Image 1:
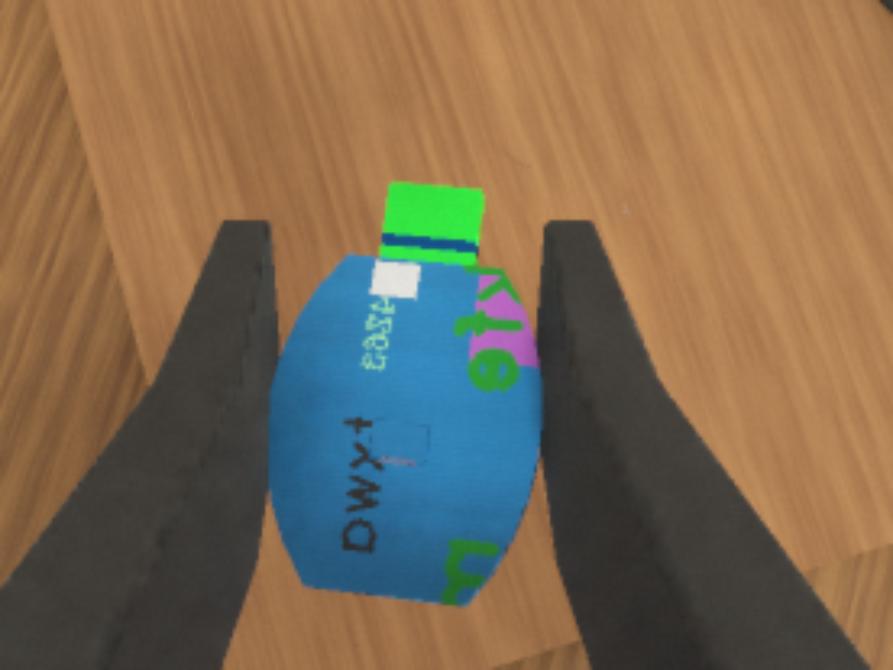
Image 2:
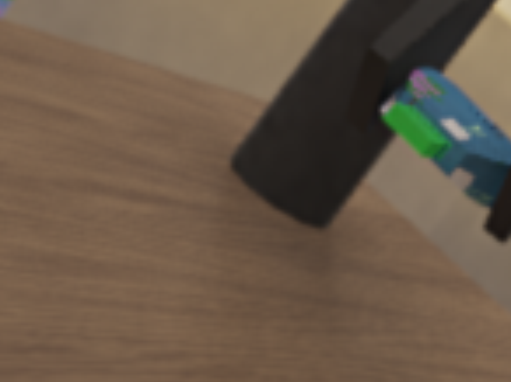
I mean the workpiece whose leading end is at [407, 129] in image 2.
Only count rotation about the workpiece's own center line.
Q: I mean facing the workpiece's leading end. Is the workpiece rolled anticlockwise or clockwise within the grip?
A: Clockwise
